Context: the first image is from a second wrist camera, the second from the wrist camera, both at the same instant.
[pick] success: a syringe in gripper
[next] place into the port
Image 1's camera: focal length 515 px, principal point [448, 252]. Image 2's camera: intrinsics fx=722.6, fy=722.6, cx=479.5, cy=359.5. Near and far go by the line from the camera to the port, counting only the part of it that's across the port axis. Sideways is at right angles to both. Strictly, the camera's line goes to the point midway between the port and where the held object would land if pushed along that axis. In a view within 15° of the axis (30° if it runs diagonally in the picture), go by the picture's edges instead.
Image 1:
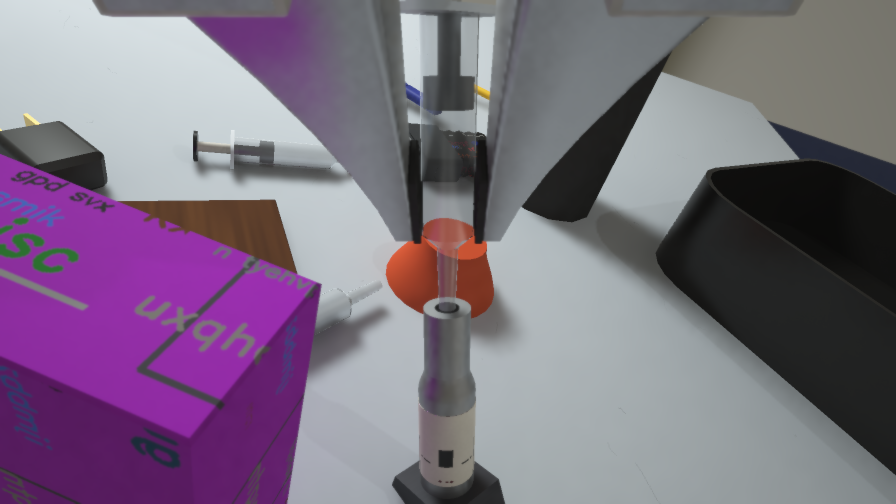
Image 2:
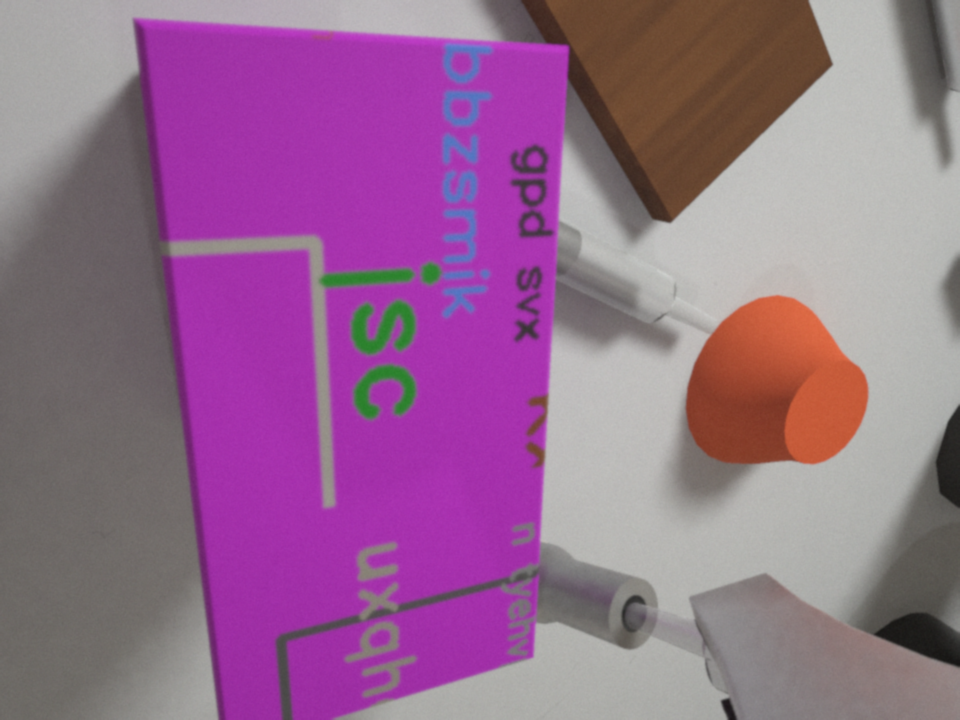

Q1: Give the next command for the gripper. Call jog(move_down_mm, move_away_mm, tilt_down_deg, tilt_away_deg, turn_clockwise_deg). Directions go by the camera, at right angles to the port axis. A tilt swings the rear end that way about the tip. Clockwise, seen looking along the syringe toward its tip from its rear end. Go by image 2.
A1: jog(-0.3, 0.3, 0, 0, 0)
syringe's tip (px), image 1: [447, 307]
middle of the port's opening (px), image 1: [447, 307]
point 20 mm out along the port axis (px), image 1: [447, 224]
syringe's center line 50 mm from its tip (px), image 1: [448, 76]
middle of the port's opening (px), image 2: [634, 613]
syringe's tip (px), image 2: [633, 615]
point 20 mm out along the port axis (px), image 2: [745, 651]
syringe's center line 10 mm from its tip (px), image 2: [684, 633]
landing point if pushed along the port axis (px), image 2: [632, 614]
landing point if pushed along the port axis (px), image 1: [447, 308]
